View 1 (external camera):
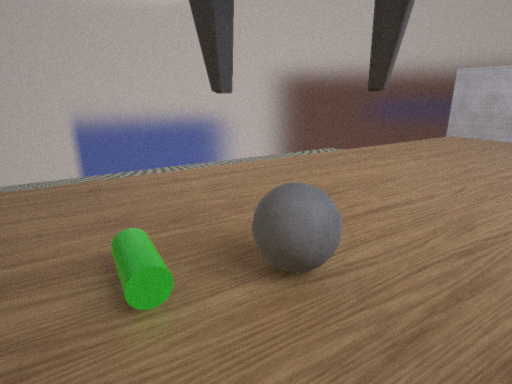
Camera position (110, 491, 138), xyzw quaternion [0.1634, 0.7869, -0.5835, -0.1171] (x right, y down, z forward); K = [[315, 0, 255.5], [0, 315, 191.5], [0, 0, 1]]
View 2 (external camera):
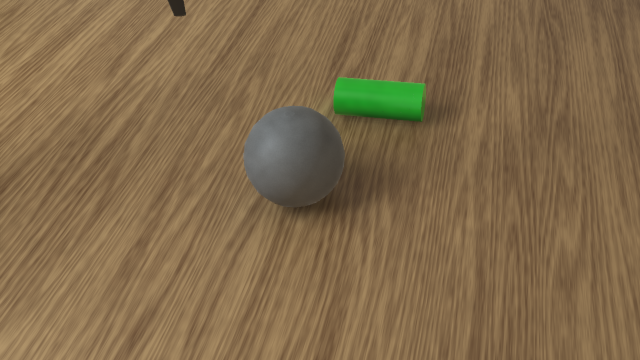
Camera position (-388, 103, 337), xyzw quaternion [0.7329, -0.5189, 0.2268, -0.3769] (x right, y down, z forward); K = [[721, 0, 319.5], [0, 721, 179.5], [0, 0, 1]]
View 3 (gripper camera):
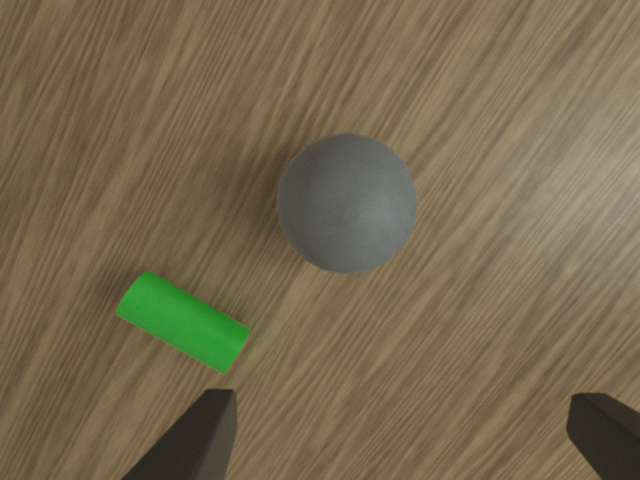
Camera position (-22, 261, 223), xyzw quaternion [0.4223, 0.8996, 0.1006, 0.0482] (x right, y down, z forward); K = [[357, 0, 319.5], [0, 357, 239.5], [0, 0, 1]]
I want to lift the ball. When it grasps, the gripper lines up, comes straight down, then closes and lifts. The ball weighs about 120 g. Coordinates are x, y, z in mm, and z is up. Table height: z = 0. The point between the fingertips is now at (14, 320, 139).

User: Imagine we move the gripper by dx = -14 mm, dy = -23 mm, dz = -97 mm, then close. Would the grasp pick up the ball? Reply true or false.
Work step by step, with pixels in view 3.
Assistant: Open fingertips: (260, 237) and (433, 239)
Their height above the table: 43 mm
Way in: clear.
The fingers overlap it by 27 mm from their tips.
Width at the pads: 65 mm
Once gripped, the pads press on it about 20° from head-on.
Weight: about 120 g
Center of mass: (345, 204), 17 mm horizontally from the middle of where it's gripped
The pads can hold that.
Answer: true
